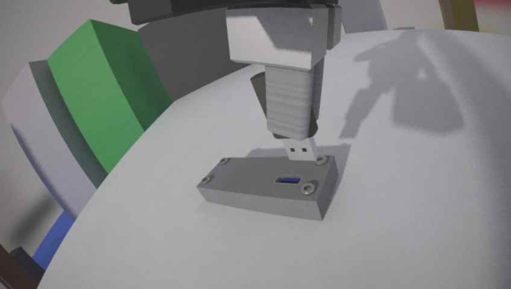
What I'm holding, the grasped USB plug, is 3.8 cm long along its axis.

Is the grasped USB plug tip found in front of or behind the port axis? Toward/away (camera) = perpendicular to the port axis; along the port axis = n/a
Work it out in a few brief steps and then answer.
Tip at (304, 157), port at (288, 179)
Gap along the axis ≈ 12.8 mm
Pushed straight in, it lands at (311, 179)
Its miss has a component of 8.6 px toward the viewer
Scale that way ≈ 1.32 px/mm
Offset = 8.6 / 1.32 = 6.5 mm
Final answer: In front
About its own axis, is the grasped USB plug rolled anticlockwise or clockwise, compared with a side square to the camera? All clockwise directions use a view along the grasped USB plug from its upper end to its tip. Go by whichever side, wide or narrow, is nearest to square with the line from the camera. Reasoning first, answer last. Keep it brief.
Across its tip, its midline runs from (291, 157) to (317, 157)
Square to the camera, that would run from (290, 161) to (317, 152)
So it's rolled about 31° clockwise
Final answer: Clockwise
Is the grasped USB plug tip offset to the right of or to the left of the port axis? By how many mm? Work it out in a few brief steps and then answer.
Tip at (304, 157), port at (288, 179)
Gap along the axis ≈ 12.8 mm
Pushed straight in, it lands at (311, 179)
Its miss has a component of 21.7 px to the right
Scale that way ≈ 2.15 px/mm
Offset = 21.7 / 2.15 = 10.1 mm
Final answer: Right, 10.1 mm
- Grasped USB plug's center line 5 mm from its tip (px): (300, 147)
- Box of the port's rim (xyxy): [274, 175, 302, 183]
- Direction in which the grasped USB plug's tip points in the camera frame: [0.38, 0.80, 0.46]
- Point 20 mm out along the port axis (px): (274, 145)
